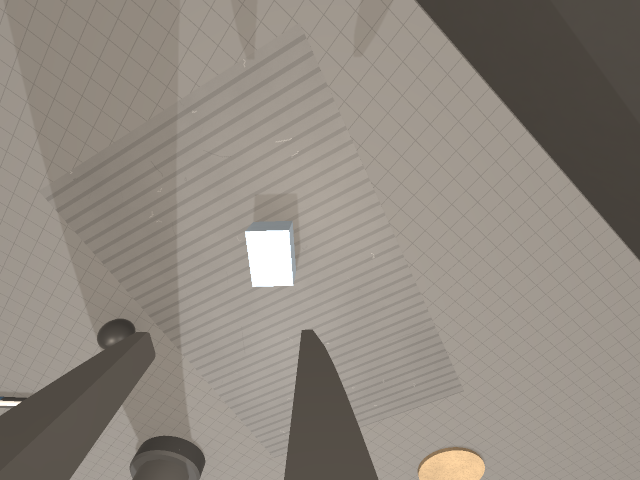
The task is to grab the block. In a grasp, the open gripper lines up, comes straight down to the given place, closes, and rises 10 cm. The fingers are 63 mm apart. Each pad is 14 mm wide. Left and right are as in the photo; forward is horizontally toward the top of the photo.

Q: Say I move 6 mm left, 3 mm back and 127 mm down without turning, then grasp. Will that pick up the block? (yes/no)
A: yes

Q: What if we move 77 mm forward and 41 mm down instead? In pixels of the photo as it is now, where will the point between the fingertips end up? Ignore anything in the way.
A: (237, 147)

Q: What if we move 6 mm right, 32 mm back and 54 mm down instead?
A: (270, 323)

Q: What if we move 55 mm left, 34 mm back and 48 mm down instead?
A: (172, 331)

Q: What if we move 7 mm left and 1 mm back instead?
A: (210, 344)

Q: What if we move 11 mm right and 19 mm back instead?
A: (256, 376)

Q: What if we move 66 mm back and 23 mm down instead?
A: (253, 405)

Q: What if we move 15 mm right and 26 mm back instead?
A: (266, 388)
